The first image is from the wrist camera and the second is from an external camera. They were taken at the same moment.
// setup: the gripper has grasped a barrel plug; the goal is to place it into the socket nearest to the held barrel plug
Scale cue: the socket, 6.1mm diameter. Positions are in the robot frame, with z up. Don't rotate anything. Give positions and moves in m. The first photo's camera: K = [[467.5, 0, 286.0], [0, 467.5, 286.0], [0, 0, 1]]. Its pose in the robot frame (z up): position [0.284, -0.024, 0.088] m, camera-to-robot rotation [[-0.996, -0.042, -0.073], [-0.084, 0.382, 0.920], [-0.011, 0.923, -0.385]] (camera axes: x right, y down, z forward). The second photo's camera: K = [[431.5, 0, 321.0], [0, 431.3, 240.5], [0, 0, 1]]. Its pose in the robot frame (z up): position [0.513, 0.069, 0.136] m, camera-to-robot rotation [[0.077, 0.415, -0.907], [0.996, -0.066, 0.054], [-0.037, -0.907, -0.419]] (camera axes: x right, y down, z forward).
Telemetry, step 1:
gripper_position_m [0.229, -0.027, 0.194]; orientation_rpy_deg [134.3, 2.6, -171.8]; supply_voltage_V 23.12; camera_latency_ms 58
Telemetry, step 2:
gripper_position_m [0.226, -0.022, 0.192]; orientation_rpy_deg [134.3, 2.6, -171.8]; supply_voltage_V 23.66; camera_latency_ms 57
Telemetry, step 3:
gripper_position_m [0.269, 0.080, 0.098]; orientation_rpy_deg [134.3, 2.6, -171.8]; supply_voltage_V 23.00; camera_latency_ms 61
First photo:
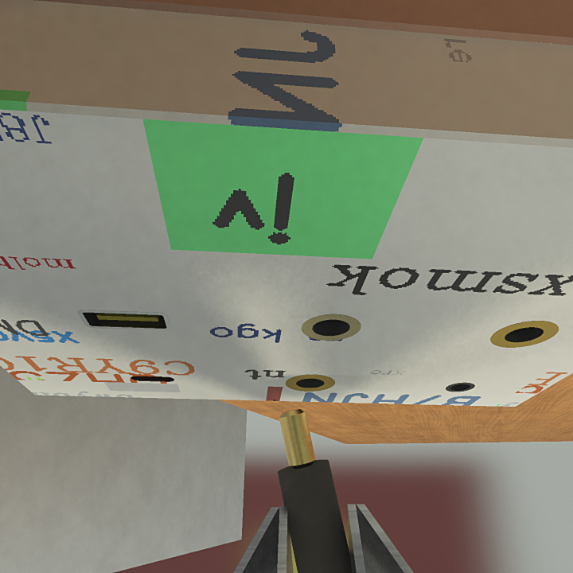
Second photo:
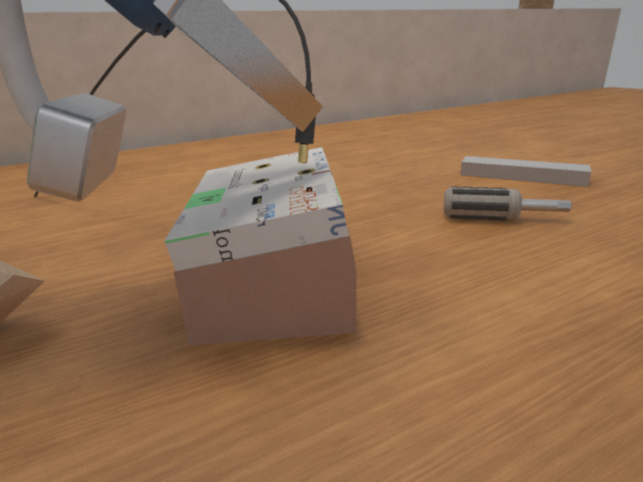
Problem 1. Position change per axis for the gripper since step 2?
[0.043, 0.102, -0.094]
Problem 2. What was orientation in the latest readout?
[134.3, 2.6, -171.8]
